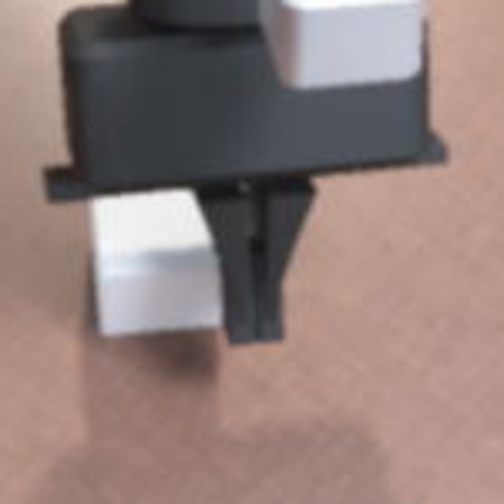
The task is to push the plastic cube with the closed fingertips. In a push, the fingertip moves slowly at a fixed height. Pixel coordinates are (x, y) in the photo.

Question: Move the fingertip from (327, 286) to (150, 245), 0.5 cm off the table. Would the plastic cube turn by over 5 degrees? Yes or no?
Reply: Yes
